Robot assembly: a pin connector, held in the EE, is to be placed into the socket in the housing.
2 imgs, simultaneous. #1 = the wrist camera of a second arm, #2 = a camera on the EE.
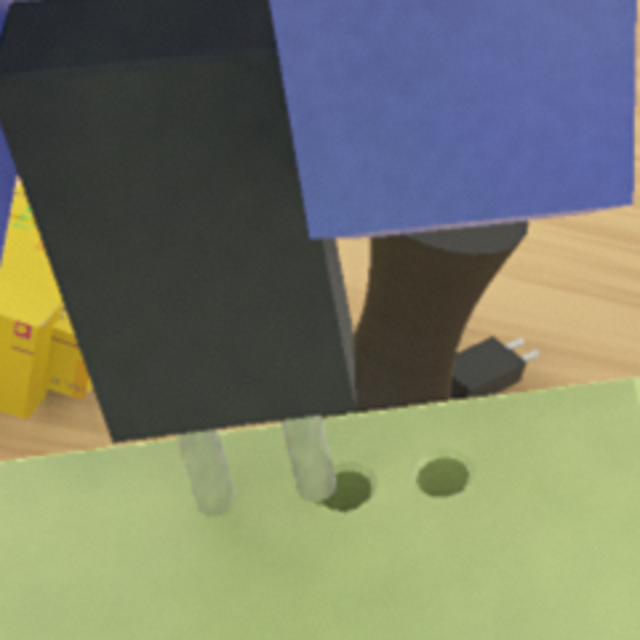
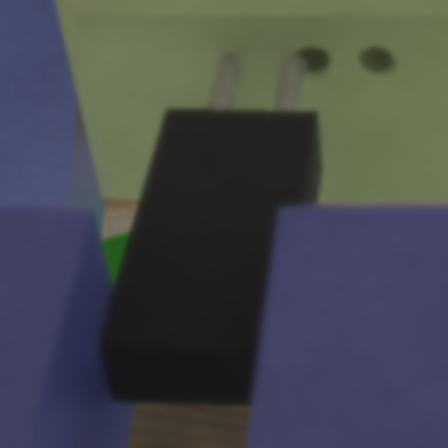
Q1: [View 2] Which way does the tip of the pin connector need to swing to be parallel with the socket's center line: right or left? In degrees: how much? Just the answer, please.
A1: left, 1 degree
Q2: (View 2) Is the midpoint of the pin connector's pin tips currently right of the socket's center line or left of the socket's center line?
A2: left
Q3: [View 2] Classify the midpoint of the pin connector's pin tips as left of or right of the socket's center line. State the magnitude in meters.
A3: left, 0.0064 m
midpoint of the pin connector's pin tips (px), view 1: (267, 493)
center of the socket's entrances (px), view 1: (393, 480)
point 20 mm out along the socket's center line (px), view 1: (345, 183)
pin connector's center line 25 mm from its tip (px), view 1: (162, 96)
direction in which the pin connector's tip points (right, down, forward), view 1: [0.00, 0.76, 0.65]
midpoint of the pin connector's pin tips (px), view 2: (262, 63)
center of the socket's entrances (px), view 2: (343, 62)
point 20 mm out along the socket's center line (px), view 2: (318, 268)
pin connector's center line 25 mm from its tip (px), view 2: (203, 329)
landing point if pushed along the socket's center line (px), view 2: (262, 61)
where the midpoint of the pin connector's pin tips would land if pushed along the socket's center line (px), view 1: (267, 496)
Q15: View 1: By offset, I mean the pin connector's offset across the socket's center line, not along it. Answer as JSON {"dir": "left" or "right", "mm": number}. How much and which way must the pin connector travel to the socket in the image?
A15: {"dir": "right", "mm": 6.4}
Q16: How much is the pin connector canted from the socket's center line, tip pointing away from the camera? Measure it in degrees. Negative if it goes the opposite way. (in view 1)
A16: -1
